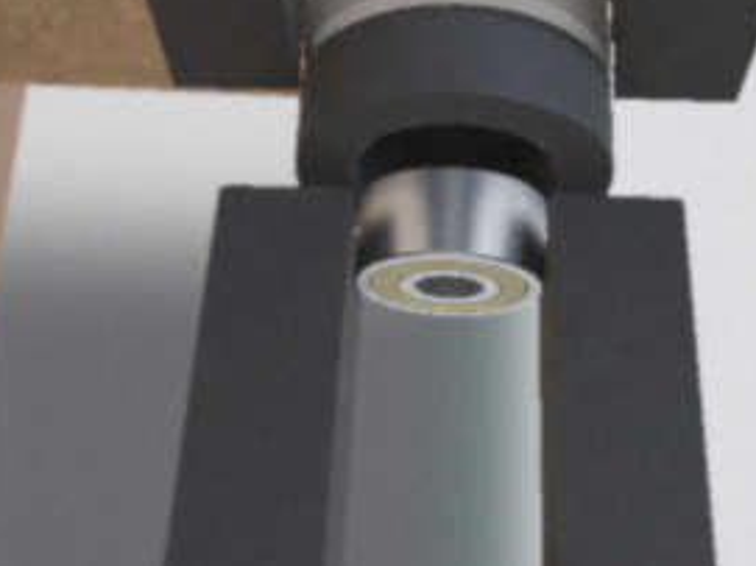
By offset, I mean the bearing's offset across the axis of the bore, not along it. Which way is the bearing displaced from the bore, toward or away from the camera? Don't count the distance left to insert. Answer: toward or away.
away
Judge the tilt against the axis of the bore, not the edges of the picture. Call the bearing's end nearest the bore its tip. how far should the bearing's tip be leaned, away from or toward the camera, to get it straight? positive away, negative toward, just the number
+5°
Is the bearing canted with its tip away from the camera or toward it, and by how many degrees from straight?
Tip toward the camera, 5°
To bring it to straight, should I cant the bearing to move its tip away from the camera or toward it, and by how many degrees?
Tip away from the camera, 5°
